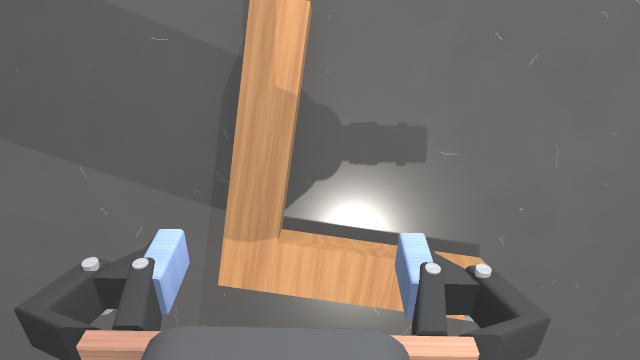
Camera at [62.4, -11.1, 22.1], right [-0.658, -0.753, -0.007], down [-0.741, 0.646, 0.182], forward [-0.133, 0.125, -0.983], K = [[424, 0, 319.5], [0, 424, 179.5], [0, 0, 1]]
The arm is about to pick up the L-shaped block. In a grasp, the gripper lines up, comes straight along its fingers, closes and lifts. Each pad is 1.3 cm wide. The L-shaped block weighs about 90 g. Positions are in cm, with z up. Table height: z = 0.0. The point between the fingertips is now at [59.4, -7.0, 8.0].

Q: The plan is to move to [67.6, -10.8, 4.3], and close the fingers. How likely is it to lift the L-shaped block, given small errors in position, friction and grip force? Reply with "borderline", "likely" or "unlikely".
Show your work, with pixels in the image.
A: Open fingertips: [140, 5] and [324, 8]
Their height above the table: 4.3 cm
Way in: clear.
Between the pads: nothing. They close 1.9 cm short of it.
Answer: unlikely
